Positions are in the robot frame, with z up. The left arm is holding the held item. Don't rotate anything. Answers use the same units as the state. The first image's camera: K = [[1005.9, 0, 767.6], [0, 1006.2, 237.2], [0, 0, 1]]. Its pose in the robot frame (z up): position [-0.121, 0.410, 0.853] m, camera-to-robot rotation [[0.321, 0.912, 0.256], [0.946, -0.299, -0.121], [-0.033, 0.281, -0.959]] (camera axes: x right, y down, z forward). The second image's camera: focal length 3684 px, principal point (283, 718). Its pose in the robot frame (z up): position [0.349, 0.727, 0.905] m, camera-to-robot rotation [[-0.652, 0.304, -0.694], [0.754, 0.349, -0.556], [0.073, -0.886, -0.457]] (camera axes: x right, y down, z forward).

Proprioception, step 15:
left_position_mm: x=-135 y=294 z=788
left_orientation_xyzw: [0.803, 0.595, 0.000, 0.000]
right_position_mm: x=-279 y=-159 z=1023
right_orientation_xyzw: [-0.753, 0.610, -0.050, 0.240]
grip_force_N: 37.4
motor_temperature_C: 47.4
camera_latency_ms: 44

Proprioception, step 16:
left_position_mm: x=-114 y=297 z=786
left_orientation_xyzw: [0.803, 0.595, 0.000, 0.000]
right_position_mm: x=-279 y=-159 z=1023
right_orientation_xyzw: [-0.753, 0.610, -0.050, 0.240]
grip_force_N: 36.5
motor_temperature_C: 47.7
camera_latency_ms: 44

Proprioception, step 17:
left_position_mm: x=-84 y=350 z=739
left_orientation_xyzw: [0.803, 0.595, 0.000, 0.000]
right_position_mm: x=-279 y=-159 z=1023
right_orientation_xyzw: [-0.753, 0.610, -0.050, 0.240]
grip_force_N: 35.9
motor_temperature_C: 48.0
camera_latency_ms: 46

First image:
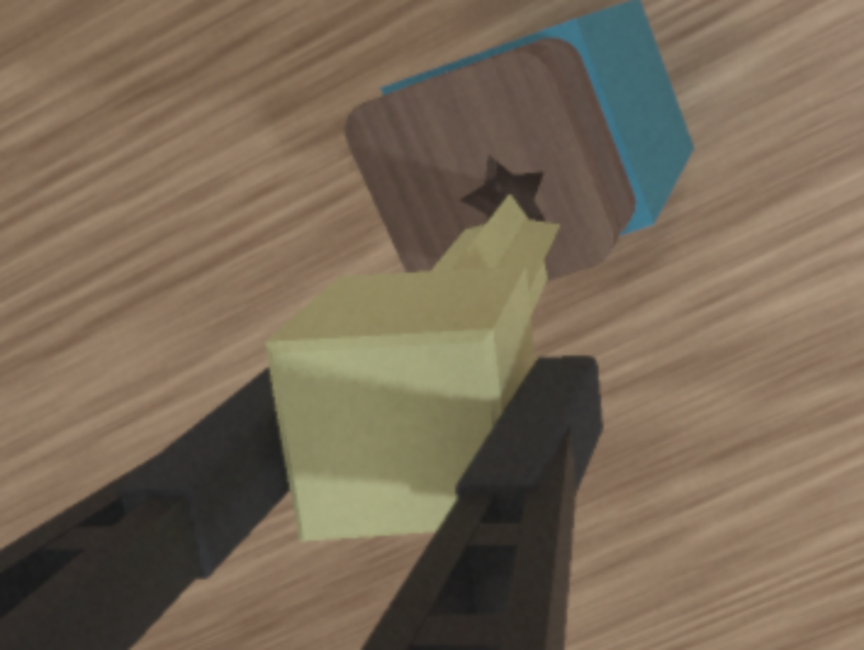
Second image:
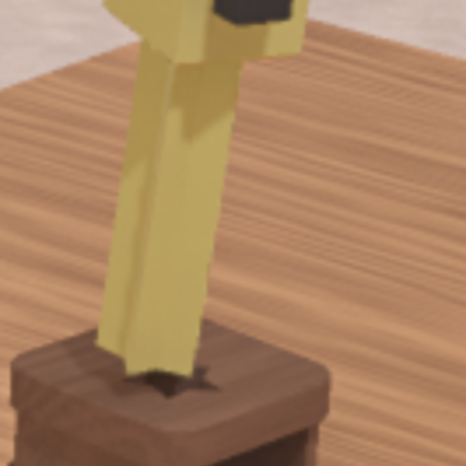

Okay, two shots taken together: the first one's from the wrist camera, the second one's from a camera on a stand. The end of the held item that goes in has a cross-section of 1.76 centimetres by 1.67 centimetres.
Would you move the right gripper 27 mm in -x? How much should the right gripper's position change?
x=-27 y=0 z=0

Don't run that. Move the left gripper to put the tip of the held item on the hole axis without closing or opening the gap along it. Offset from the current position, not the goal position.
x=-7 y=0 z=0

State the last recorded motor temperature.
48.0 C
